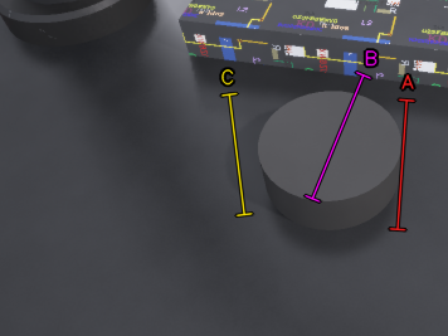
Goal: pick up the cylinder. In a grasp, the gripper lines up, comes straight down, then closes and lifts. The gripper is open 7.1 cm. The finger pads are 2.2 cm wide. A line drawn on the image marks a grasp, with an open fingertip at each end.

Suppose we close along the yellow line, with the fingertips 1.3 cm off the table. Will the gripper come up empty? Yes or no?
Yes
